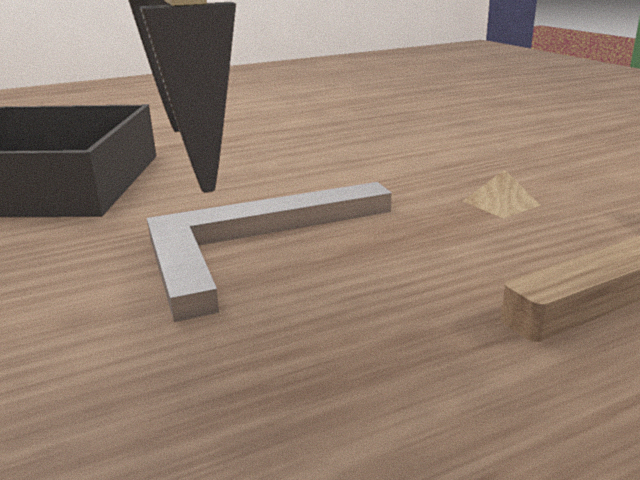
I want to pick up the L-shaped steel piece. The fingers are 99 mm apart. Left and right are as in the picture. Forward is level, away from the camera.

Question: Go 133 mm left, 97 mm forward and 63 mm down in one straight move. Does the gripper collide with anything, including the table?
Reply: Yes
